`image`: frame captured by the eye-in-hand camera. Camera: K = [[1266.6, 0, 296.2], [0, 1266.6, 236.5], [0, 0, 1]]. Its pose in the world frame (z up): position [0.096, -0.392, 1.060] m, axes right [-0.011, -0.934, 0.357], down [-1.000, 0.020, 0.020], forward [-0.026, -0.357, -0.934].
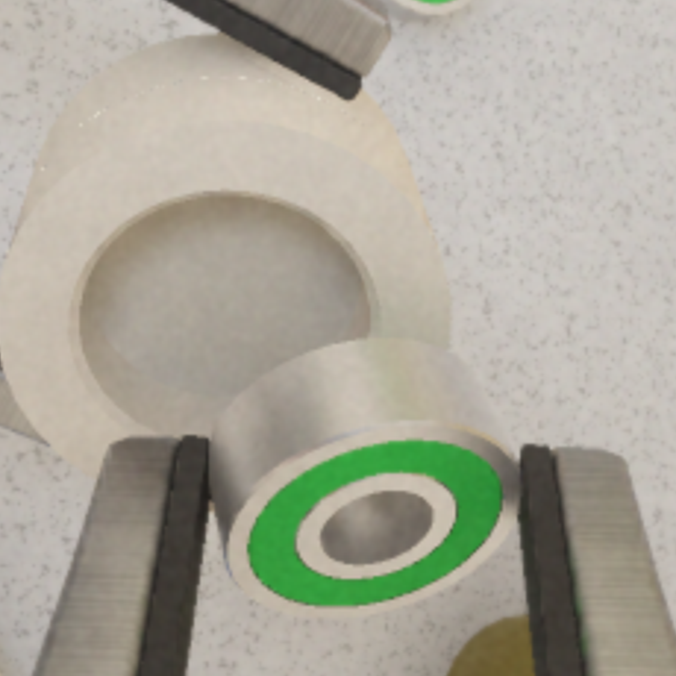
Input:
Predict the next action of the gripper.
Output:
Swing the grasped bearing's tail end 8° left and 14° closer to the camera, pivoting on its leading end. Shift the grasped bearing 10.2 mm left and 9.1 mm closer to the camera. Then push it straight in.
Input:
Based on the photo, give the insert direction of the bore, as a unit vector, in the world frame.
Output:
[0.42, -0.27, -0.86]
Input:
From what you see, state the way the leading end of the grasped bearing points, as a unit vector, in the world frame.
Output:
[0.62, -0.08, -0.78]
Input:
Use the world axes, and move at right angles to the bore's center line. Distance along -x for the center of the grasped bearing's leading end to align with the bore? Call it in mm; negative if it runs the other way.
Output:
-7.4
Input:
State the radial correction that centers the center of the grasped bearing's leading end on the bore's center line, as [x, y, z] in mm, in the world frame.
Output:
[7.4, 11.5, 0.0]
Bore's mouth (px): (225, 332)
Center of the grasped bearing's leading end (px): (349, 443)
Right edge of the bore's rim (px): (371, 318)
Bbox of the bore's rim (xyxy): [78, 199, 371, 451]
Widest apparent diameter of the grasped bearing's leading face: 291 px
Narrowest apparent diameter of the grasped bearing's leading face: 184 px
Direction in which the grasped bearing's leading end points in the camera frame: [-0.21, -0.64, 0.74]
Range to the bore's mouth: 11.5 cm
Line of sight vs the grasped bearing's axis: 52°
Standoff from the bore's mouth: 6.0 mm
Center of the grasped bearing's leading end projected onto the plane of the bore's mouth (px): (343, 404)
